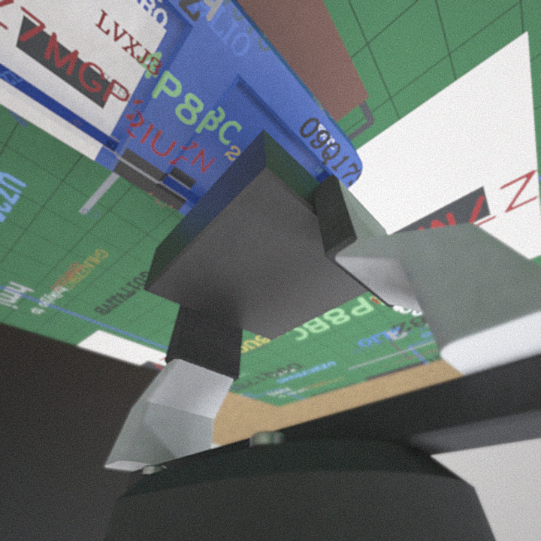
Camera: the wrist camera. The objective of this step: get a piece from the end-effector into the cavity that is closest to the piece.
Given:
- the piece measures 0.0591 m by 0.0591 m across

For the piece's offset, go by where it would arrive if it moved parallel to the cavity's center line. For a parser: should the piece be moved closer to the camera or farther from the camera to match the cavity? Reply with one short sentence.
It should be moved farther from the camera.
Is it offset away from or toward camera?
Toward
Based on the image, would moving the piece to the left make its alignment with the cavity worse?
No
